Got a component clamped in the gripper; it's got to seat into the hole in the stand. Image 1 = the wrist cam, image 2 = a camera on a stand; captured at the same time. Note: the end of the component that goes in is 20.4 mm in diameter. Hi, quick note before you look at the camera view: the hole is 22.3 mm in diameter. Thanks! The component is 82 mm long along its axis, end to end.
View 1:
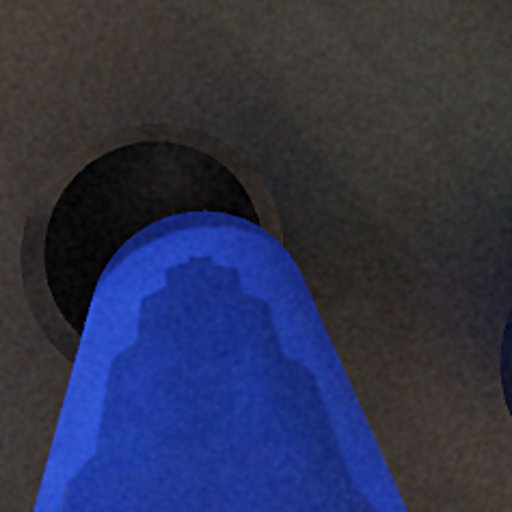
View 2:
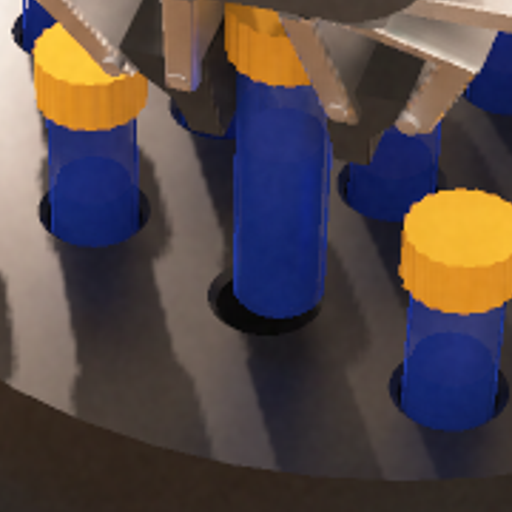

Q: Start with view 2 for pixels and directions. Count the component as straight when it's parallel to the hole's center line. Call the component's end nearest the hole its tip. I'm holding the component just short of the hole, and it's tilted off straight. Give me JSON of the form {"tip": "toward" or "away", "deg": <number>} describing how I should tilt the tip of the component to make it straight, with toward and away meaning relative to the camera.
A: {"tip": "toward", "deg": 4}

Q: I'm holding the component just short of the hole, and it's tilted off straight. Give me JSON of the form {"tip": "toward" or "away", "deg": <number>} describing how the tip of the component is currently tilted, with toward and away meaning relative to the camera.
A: {"tip": "away", "deg": 4}

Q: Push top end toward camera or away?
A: away

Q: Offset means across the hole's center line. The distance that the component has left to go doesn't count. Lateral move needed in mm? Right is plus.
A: -3 mm

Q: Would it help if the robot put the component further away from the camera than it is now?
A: Yes

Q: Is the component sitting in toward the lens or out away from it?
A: in

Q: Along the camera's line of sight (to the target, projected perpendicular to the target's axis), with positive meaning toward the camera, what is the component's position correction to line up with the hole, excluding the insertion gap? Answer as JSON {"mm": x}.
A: {"mm": -6}
